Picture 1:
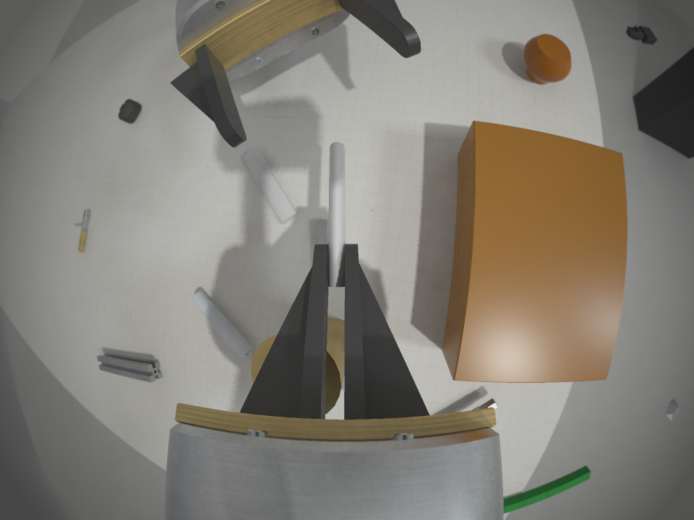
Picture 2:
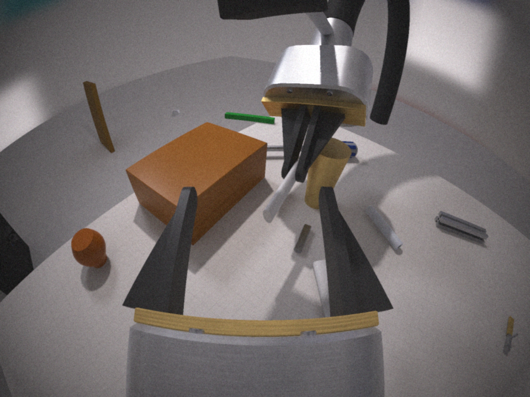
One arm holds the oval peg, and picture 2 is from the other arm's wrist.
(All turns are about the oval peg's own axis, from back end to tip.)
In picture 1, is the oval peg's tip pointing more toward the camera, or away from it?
Away
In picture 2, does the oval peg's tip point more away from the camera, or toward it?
Toward
